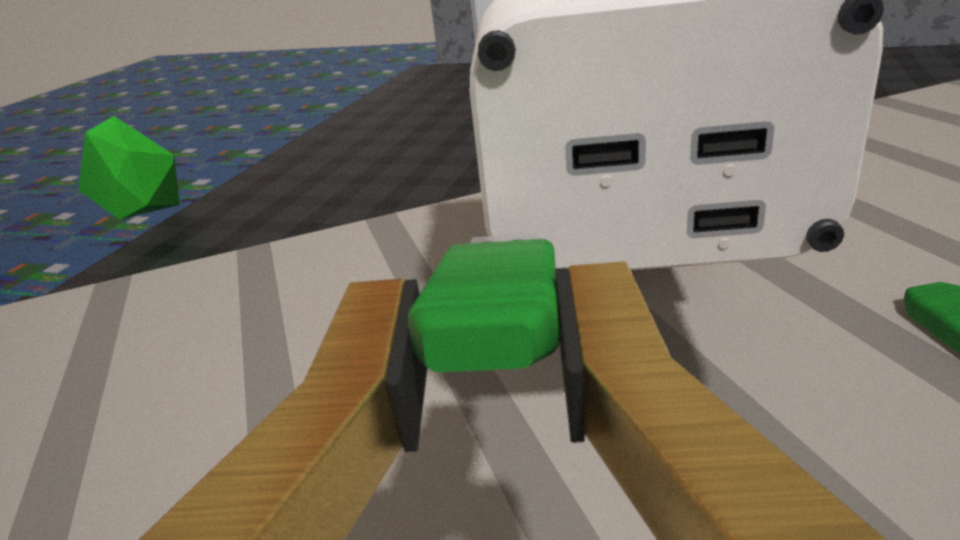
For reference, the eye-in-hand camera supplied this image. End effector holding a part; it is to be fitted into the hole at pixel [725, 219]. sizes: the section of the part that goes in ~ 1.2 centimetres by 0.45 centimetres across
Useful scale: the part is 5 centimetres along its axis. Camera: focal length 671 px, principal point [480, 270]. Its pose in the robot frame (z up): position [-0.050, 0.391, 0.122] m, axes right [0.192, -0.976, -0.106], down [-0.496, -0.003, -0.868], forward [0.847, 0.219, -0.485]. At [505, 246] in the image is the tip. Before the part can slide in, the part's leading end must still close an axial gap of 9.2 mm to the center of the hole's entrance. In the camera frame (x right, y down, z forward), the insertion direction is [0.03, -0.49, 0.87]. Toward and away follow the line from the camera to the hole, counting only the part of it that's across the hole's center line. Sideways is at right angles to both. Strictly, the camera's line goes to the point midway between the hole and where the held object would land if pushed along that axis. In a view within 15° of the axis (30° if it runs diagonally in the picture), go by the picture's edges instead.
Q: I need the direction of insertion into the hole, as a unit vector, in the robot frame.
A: [0.99, 0.16, 0.00]

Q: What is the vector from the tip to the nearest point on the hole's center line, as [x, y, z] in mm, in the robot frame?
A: [6.8, -41.9, -2.6]

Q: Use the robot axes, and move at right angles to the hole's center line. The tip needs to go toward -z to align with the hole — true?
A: Yes

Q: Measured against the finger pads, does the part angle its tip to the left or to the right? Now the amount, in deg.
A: Right, 2°

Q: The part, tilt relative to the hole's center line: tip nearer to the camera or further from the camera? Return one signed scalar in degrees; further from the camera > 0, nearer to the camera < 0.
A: 14

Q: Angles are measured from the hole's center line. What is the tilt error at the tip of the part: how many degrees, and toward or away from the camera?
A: 14° away from the camera
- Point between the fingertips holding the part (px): [489, 307]
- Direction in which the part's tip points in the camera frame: [0.10, -0.26, 0.96]
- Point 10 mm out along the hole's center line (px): [741, 242]
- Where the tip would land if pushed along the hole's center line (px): [505, 225]
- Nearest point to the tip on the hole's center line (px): [740, 240]
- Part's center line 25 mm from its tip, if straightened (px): [505, 322]
